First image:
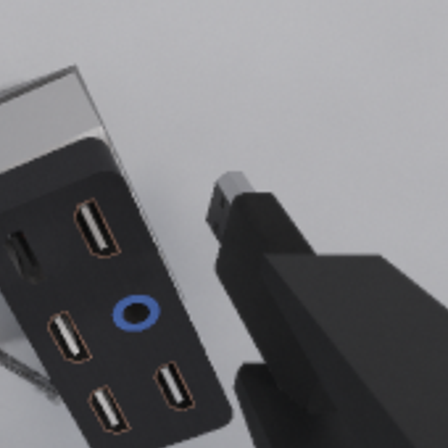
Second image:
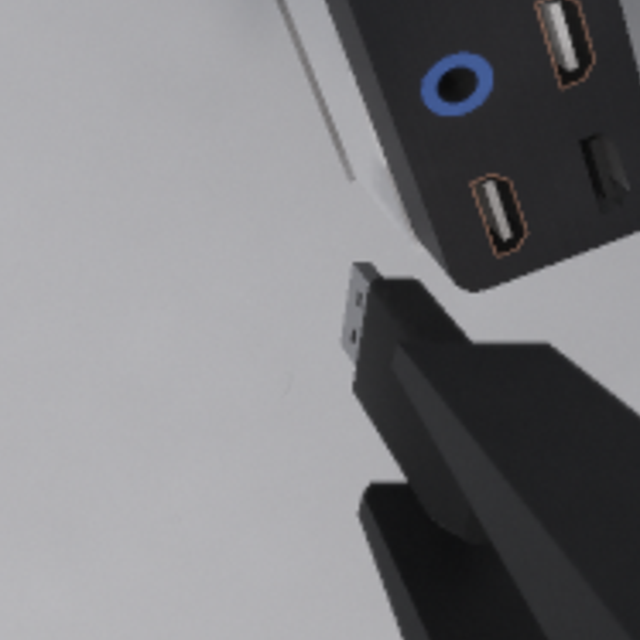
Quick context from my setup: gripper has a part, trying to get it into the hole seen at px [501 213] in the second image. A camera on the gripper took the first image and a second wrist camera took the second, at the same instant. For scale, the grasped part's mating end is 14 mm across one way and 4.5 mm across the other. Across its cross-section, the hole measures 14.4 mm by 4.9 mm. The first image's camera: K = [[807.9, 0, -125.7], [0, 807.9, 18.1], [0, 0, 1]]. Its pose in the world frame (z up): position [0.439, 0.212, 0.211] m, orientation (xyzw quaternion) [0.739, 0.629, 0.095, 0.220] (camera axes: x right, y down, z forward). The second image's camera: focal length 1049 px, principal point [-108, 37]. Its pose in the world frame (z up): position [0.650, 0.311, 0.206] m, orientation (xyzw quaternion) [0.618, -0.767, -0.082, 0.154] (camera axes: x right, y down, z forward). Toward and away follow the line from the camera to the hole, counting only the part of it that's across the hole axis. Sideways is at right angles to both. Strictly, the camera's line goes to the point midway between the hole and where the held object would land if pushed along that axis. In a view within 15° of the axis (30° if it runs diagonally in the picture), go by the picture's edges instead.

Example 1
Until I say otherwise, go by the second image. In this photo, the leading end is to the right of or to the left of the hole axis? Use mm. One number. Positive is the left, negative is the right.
24.0
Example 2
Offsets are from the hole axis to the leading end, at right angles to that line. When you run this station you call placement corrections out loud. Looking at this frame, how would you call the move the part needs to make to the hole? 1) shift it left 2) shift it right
2
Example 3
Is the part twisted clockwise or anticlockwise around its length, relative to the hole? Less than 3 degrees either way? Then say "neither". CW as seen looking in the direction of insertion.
Clockwise
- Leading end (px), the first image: [221, 199]
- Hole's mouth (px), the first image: [94, 230]
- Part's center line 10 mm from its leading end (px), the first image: [244, 236]
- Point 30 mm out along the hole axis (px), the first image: [139, 341]
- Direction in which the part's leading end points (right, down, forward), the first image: [-0.04, -0.47, 0.88]
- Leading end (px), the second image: [360, 302]
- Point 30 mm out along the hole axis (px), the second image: [630, 343]
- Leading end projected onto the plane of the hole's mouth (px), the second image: [344, 279]
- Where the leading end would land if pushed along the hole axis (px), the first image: [209, 181]
